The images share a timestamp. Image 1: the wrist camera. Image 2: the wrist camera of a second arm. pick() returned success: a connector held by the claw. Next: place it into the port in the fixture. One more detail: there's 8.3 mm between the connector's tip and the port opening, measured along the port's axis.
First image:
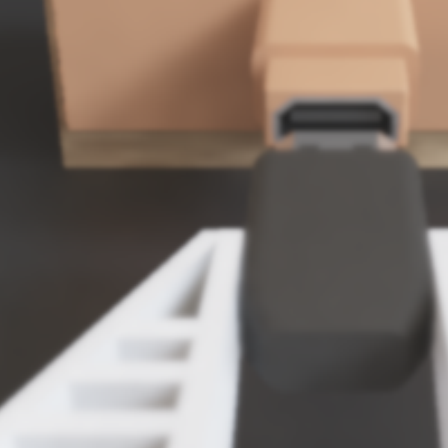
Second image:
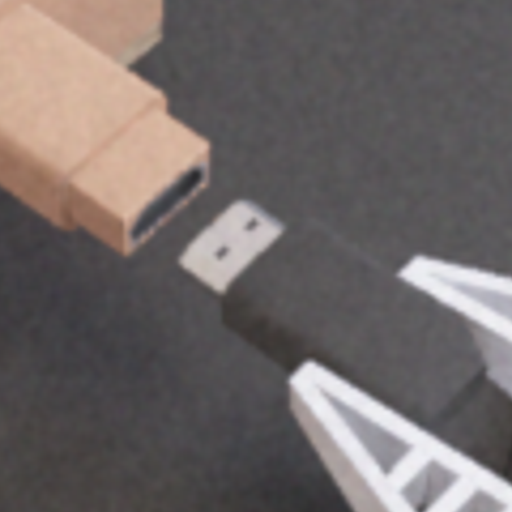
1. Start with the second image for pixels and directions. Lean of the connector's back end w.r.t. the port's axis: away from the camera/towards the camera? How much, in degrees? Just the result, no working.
Away, 1°

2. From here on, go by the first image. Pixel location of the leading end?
(335, 148)

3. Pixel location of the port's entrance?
(335, 118)

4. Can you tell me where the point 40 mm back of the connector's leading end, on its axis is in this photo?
(336, 351)

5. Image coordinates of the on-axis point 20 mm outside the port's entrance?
(335, 194)

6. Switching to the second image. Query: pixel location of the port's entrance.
(167, 200)

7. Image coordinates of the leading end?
(213, 232)

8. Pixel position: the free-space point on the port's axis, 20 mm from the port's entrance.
(279, 278)

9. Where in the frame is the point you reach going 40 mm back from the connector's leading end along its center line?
(446, 397)

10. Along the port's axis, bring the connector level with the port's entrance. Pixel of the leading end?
(167, 201)

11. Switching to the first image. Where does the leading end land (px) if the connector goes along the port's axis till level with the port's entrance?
(335, 119)

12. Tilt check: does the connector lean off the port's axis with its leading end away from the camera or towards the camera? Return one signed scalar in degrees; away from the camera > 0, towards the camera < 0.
-1

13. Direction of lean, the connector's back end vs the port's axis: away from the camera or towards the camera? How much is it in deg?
Away, 1°
